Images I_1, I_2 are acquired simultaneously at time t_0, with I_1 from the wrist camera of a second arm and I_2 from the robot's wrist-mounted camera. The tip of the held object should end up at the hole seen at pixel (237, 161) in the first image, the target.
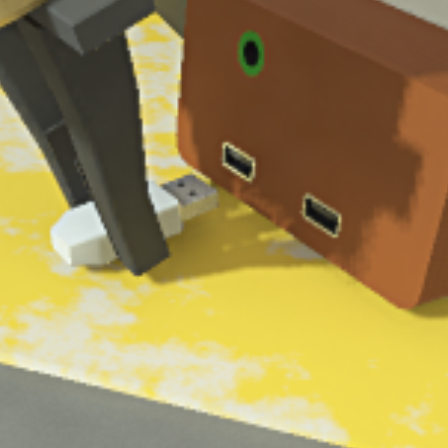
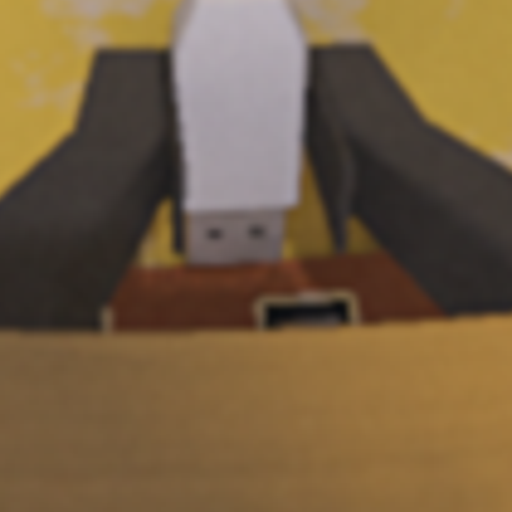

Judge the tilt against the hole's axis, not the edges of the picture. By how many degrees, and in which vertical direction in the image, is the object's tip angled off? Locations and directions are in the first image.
8.0° up

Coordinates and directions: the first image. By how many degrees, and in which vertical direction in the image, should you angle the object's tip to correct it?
8.0° down

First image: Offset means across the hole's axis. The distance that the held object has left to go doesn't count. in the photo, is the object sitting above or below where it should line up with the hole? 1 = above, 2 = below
2

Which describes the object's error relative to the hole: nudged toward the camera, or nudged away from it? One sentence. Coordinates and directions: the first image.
It's nudged toward the camera.

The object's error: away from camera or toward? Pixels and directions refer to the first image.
Toward the camera.

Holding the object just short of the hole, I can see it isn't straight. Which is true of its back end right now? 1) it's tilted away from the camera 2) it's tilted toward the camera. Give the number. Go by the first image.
1

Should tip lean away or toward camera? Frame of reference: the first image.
away
